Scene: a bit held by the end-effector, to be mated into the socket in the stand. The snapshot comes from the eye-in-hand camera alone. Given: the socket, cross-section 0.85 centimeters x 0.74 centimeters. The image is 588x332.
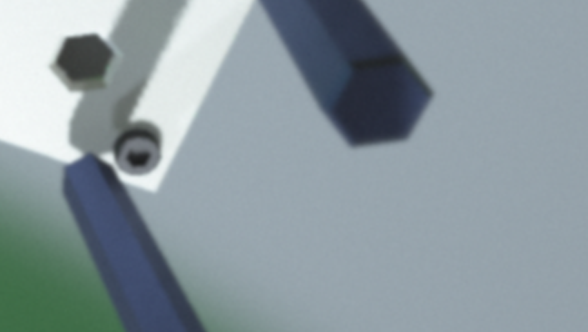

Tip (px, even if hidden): [86, 176]
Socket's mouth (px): [85, 61]
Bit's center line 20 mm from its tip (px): [127, 257]
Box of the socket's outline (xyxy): [55, 35, 114, 86]
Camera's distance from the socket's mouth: 15.9 cm
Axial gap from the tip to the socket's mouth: 4.1 mm
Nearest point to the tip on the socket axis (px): [88, 75]
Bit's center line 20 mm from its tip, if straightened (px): [101, 268]
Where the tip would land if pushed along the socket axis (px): [83, 160]
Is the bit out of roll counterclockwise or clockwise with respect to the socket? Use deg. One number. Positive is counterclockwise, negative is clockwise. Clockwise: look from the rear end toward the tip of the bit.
18
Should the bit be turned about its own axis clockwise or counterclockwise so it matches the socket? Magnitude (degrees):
18 deg clockwise
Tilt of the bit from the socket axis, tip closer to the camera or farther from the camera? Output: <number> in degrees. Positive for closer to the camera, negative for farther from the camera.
-2
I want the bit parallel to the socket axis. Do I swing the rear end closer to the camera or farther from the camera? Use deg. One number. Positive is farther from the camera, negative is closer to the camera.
2
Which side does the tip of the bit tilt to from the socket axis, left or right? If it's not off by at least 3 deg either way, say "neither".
Left
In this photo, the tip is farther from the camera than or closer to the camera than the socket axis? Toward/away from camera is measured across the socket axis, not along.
Farther
